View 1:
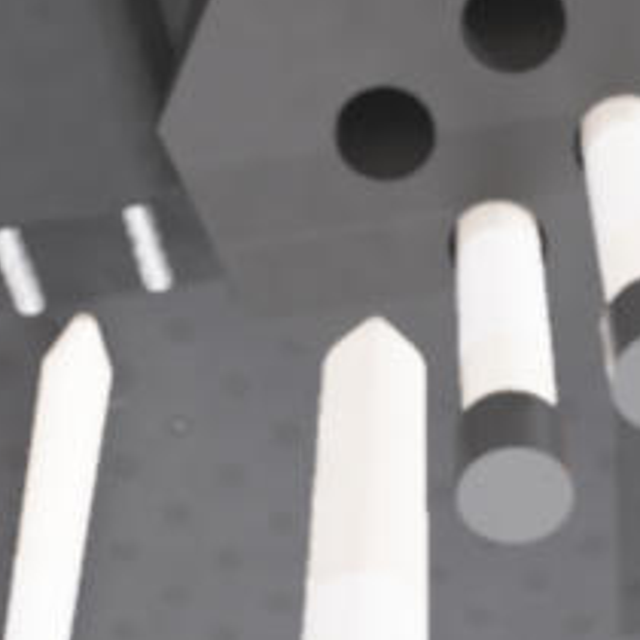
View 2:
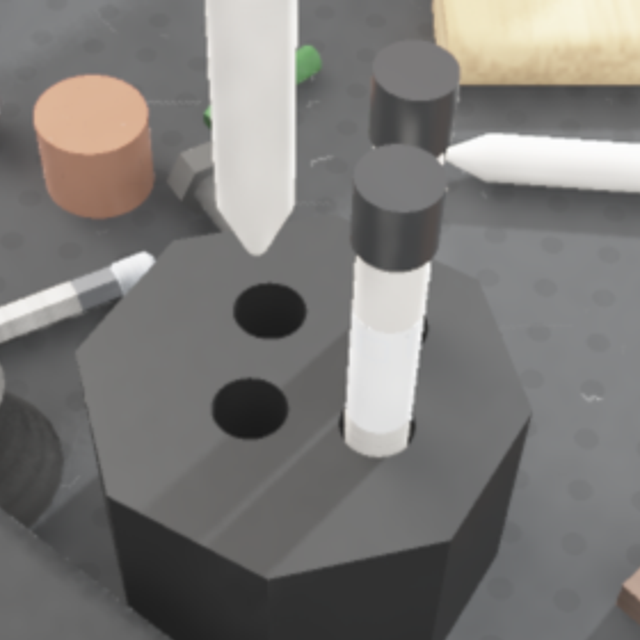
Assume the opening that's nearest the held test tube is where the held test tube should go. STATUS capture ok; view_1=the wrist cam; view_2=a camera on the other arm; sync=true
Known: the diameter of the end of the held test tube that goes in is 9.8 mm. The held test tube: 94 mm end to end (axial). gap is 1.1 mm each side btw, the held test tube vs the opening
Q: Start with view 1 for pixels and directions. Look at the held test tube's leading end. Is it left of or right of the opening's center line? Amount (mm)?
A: Left, 0.3 mm
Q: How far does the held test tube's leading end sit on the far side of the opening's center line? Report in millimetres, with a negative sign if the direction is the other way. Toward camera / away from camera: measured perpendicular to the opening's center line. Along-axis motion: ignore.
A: 3.3
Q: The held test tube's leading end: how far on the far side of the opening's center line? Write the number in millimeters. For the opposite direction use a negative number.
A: 3.3
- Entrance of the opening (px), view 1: (385, 134)
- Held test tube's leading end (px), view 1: (375, 329)
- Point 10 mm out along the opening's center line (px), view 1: (383, 172)
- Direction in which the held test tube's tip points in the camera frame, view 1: [-0.02, -0.62, 0.79]
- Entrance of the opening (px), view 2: (250, 408)
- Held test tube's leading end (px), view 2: (256, 248)
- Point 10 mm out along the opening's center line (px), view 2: (248, 368)
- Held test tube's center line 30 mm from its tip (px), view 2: (252, 65)
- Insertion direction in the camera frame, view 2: [-0.06, 0.52, 0.85]
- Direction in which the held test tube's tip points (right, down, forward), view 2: [-0.06, 0.52, 0.85]
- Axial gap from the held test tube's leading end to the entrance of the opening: 39.2 mm
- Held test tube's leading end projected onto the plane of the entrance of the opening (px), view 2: (260, 423)
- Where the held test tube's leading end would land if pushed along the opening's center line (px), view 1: (381, 159)
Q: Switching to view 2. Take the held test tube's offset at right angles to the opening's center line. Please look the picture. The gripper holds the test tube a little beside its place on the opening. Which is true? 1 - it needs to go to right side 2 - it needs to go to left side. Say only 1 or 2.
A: 2
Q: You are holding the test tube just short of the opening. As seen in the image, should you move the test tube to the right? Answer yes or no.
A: No
